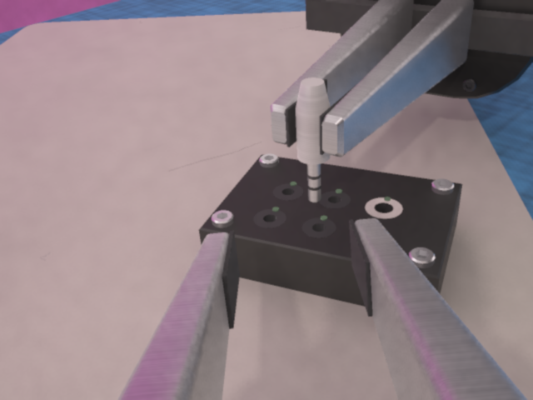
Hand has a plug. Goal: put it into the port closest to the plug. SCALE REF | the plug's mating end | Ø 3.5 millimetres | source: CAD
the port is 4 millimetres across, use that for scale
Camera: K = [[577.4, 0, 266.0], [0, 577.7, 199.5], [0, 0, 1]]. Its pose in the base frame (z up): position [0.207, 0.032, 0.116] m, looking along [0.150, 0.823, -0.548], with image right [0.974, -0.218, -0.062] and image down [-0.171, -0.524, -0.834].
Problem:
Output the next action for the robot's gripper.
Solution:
Move the plug 1 mm right and 2 mm away from the camera. Then guide it straight in.
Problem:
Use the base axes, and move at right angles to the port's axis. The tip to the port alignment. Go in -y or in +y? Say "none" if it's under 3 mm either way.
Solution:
none
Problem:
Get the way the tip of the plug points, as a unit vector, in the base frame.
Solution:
[0.00, 0.00, -1.00]
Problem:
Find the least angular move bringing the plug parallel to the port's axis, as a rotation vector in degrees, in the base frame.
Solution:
[0, 0, 0]
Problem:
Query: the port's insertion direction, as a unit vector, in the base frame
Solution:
[0.00, 0.00, -1.00]
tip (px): x=314, y=200
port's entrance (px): x=318, y=227
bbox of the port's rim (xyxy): [312, 223, 325, 231]
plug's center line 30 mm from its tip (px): x=312, y=100
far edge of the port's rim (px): x=318, y=223
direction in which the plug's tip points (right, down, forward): [0.06, 0.83, 0.55]
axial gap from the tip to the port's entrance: 11 mm
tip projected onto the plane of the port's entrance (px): x=315, y=231
